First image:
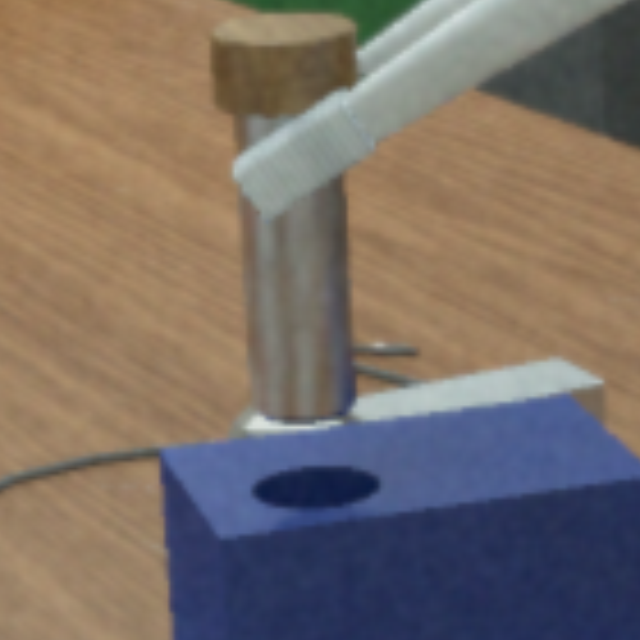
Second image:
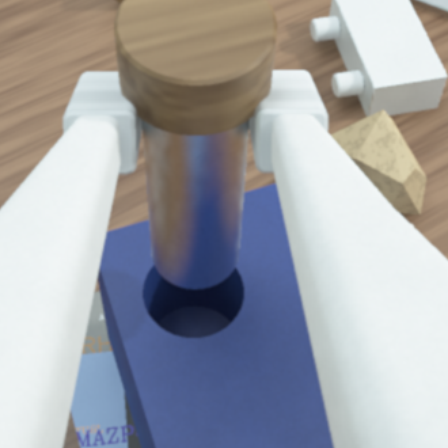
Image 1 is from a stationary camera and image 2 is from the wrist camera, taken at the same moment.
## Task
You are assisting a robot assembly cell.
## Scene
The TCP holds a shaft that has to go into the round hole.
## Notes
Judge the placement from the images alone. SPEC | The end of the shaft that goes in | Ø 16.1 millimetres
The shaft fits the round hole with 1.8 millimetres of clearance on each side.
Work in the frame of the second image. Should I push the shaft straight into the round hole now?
Yes. It's lined up and straight, so push it straight in.
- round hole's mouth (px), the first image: (316, 487)
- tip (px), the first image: (304, 411)
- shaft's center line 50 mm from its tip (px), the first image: (285, 87)
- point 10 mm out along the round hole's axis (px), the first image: (312, 424)
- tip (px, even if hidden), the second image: (195, 253)
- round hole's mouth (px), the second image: (193, 291)
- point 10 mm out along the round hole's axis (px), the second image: (193, 264)
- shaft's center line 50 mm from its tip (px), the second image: (195, 68)
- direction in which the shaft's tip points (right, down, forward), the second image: [-0.01, 0.63, 0.78]
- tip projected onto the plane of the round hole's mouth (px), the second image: (195, 286)
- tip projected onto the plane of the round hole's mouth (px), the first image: (308, 486)
